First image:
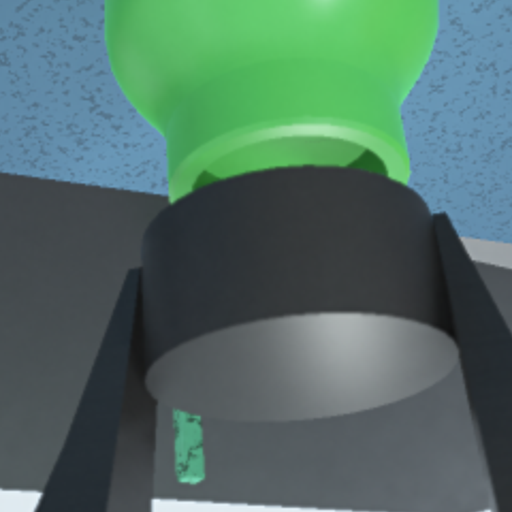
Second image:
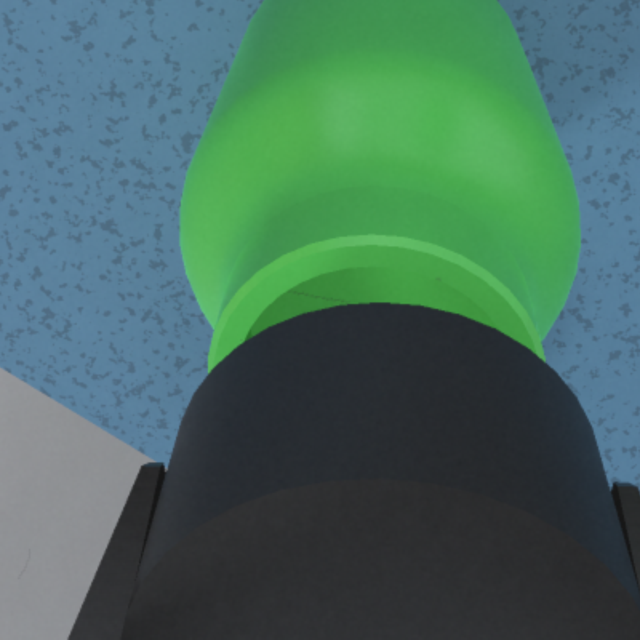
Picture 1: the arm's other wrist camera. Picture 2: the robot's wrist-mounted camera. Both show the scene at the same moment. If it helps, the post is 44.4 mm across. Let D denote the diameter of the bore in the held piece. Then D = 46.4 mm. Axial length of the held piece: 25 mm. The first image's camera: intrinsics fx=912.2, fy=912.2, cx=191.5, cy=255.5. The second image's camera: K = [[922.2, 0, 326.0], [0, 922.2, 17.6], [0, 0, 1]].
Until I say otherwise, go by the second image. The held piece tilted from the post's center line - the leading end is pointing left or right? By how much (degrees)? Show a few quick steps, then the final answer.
Leading end at (384, 480)
10 mm back along its center line: (384, 553)
If it were straight, that would be at (384, 553)
The difference has a component of 0.0 px right
At about 9.2 px/mm, that's 0.0 / 9.2 = 0.0 mm
Its rear end leans asin(0.0 / 10) = 0° that way
Final answer: 0 deg
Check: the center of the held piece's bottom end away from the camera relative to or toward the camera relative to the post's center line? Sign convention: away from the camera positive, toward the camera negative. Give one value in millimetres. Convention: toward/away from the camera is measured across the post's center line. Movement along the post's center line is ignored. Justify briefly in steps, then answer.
The second image: leading end at (384, 480), post at (375, 386)
The first image: leading end at (285, 242), post at (289, 191)
Let g be the gap along the axis, d the offset away from the second image's camera, and s the offset to the right in the second image
s ≈ 1.3 mm
In the second image it looks 10.3 mm out along the axis: 0.65 g + 0.76 d - 0.01 s = 10.3
In the first image it looks 8.7 mm out along the axis: 0.86 g - 0.5 d + 0.07 s = 8.7
Solving: g = 12.0 mm, d = 3.3 mm
Final answer: +3.3
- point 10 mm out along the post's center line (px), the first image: (294, 239)
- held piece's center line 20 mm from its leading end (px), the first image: (297, 348)
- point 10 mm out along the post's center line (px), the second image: (374, 444)
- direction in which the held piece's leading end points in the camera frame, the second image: [0.06, -0.32, 0.94]
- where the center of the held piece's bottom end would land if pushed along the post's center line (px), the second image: (384, 407)
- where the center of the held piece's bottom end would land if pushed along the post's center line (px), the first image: (278, 184)
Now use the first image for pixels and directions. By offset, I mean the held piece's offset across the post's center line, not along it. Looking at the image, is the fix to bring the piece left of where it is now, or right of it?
The fix is to bring it right.
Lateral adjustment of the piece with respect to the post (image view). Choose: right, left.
Right
